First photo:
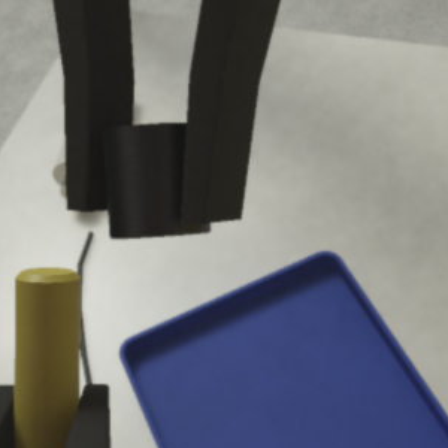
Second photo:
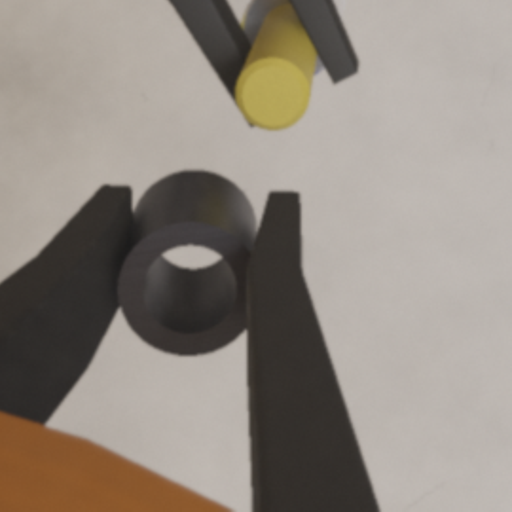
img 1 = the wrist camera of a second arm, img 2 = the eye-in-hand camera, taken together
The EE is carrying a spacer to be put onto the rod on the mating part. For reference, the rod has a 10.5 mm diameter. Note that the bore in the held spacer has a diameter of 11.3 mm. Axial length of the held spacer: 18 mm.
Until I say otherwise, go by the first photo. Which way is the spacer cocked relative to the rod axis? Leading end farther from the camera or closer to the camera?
Closer
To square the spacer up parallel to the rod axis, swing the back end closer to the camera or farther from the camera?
Closer
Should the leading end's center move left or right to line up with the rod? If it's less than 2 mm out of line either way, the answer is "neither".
Left
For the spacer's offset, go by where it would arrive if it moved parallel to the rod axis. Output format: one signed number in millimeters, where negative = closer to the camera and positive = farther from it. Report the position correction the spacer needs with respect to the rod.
-8.8
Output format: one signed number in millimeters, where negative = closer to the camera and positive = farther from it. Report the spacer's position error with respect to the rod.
8.8
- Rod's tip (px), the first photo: (47, 271)
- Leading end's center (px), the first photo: (160, 236)
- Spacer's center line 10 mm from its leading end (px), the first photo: (156, 177)
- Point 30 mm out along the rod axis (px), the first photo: (48, 81)
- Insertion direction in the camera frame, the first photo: [-0.01, 1.00, 0.08]
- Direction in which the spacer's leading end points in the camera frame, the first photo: [0.07, 1.00, -0.01]
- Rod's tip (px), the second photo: (272, 96)
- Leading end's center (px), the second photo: (193, 229)
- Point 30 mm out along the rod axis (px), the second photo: (252, 164)
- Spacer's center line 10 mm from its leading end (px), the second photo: (191, 260)
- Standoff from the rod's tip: 4.8 mm
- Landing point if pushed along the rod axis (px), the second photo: (198, 216)
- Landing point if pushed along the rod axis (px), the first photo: (160, 264)
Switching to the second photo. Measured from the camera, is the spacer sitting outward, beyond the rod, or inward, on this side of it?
Outward
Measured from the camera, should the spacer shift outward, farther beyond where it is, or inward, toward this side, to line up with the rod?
Inward
